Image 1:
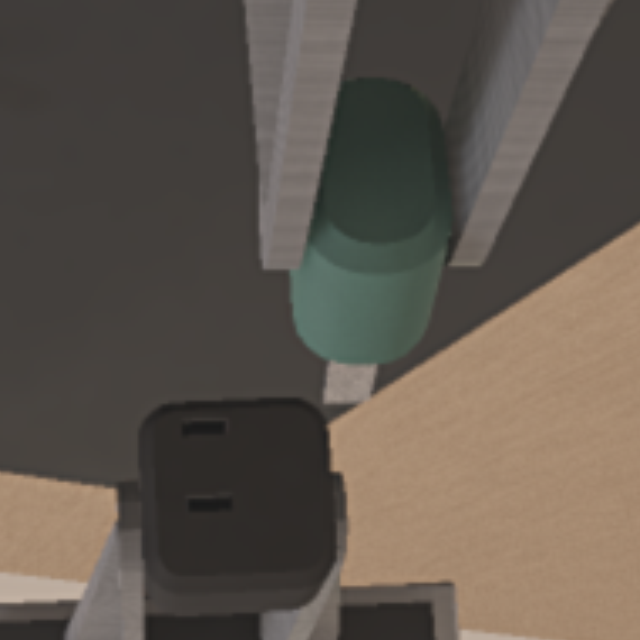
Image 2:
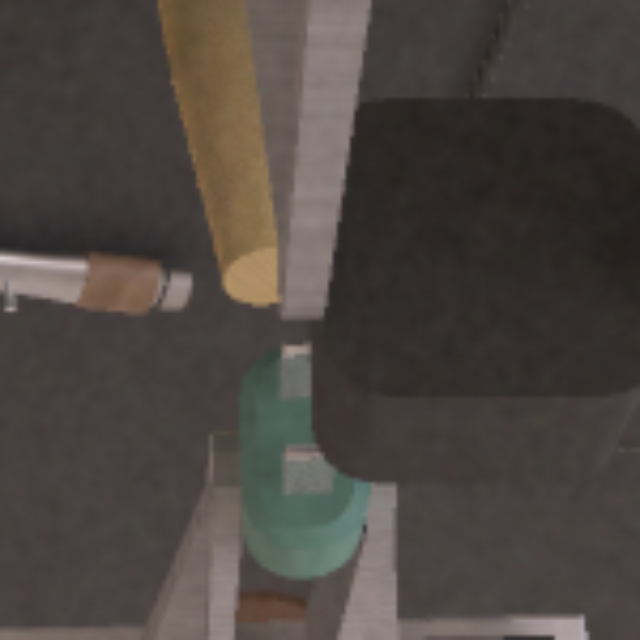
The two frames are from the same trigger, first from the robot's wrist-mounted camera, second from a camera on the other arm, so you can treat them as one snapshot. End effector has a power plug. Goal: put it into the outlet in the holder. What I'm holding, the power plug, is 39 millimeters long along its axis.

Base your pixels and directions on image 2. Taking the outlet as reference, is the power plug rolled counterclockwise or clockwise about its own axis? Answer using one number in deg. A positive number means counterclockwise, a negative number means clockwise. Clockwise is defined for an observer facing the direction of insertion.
-2
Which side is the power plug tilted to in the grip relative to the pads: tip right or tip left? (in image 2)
left
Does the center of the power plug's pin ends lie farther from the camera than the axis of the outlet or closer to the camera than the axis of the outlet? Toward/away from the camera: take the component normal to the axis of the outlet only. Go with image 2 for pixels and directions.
farther
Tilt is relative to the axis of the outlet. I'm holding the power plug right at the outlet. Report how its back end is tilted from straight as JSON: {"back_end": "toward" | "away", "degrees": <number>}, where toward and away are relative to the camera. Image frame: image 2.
{"back_end": "away", "degrees": 12}
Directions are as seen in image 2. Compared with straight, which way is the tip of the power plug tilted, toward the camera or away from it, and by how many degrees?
Toward the camera, 12°
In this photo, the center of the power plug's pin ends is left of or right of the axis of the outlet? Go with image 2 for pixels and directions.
left
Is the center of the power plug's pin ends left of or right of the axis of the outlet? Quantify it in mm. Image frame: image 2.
left, 19.0 mm
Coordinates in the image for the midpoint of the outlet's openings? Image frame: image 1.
(207, 464)
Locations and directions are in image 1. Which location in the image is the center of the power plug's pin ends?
(342, 360)
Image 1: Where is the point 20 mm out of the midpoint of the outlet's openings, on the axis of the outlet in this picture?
(213, 420)
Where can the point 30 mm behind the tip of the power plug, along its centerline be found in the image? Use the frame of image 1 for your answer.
(366, 213)
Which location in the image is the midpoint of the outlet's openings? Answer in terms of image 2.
(501, 316)
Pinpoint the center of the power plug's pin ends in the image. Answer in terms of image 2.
(309, 398)
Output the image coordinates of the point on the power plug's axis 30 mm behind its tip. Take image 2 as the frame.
(302, 468)
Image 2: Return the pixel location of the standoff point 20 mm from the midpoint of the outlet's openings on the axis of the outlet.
(470, 413)
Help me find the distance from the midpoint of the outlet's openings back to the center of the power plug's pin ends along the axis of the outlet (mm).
26.4 mm
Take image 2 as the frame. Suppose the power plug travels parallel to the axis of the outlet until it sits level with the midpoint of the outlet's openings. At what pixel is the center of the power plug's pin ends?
(326, 269)
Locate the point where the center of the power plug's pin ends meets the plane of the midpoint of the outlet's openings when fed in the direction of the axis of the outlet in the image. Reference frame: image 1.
(318, 425)
